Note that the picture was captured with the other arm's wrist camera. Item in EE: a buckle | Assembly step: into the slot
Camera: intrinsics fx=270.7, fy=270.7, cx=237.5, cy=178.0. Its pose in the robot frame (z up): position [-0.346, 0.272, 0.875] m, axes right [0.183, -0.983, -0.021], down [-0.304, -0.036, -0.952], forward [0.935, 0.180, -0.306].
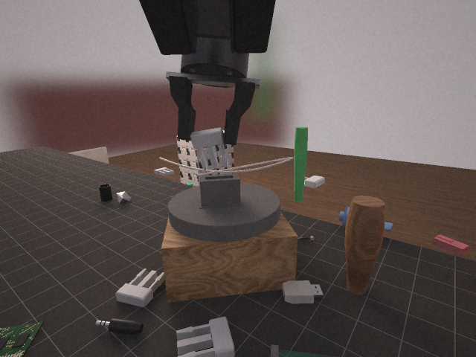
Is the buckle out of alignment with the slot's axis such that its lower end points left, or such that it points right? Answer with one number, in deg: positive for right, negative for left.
11
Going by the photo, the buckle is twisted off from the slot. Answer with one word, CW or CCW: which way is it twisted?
CW
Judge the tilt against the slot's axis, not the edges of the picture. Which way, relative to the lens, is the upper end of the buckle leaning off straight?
Toward the lens
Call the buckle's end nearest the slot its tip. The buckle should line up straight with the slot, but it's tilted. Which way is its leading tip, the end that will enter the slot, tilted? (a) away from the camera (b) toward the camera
a
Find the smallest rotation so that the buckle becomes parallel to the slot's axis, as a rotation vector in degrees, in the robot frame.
[8, 15, 0]
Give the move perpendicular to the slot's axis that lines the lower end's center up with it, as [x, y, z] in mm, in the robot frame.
[-5.0, -4.5, 0.0]
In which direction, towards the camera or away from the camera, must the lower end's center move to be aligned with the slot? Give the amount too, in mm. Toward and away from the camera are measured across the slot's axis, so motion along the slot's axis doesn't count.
Hard to tell from this view: somewhere between 15.0 mm towards and 1.0 mm towards. I'd look again from closer, or from another side.
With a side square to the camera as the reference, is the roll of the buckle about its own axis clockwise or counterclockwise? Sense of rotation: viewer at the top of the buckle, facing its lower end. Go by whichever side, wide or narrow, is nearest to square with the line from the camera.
clockwise
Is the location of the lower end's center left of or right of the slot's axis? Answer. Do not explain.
left
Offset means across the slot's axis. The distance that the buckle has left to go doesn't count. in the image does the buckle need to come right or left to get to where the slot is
right
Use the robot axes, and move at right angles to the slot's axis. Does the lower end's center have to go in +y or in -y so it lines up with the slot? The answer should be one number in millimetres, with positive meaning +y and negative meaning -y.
-4.5
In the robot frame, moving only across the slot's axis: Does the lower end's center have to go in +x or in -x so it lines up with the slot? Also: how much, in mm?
Hard to tell from this view: somewhere between 13.0 mm -x and 1.0 mm -x. A closer look or another angle would help.
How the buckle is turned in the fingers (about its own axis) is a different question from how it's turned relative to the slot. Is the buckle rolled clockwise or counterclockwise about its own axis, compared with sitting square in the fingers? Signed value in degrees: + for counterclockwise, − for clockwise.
2
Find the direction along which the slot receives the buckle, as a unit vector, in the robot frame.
[0.00, 0.00, -1.00]
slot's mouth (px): (219, 177)
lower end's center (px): (215, 167)
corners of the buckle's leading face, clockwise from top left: (205, 166), (227, 163), (227, 167), (203, 170)
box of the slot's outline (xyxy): [205, 175, 233, 179]
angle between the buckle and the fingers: 34°
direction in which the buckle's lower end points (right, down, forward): [0.20, 0.84, 0.51]
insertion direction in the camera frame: [0.02, 0.95, 0.31]
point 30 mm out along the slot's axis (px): (218, 148)
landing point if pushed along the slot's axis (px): (216, 175)
